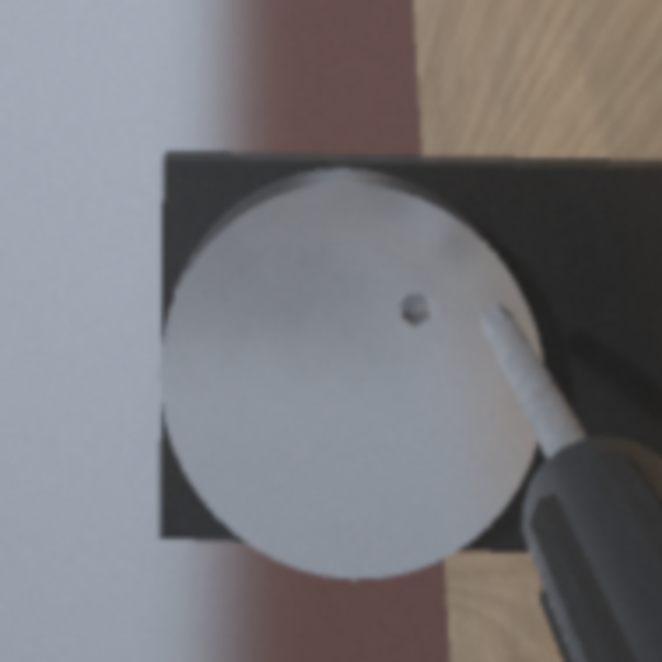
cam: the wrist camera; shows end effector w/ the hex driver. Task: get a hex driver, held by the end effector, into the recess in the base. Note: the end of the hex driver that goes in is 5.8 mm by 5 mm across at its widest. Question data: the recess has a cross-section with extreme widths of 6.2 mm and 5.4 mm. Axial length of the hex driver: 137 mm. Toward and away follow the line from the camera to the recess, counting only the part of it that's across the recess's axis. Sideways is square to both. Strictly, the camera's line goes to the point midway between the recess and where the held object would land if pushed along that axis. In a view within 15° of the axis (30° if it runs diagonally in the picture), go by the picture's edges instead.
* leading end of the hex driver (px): (495, 318)
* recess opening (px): (416, 310)
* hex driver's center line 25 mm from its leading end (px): (523, 369)
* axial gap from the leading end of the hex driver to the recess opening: 25.3 mm
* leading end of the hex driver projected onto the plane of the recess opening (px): (473, 278)
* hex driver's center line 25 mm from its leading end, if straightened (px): (523, 369)

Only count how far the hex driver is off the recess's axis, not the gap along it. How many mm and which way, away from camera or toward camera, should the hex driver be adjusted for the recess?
1.3 mm away from the camera.

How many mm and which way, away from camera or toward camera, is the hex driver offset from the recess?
1.3 mm toward the camera.
